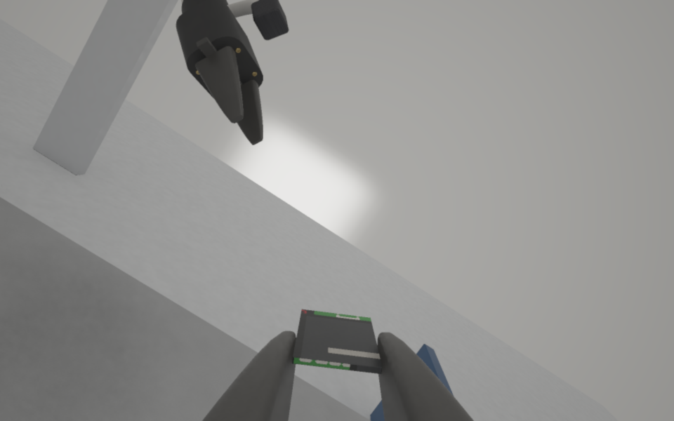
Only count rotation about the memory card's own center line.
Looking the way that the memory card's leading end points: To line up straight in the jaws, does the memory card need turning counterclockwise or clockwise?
counterclockwise
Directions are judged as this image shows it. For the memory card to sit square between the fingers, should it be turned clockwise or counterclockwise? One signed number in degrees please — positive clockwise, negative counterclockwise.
-7
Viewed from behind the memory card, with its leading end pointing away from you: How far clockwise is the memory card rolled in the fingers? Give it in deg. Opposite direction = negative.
7
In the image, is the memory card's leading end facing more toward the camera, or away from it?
away
